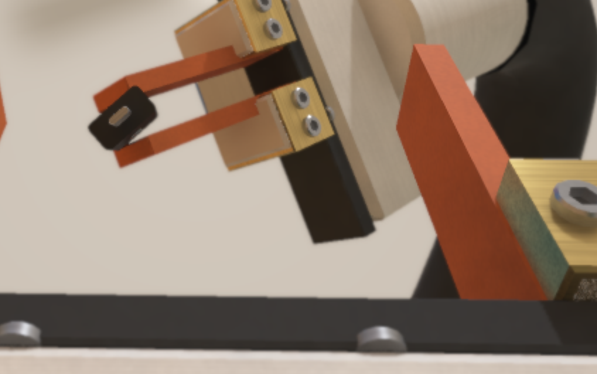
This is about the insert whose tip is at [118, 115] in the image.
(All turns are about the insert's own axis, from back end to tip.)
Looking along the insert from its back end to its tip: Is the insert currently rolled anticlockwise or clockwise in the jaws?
Clockwise
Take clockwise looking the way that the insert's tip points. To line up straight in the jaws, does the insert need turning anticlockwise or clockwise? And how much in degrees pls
20° anticlockwise
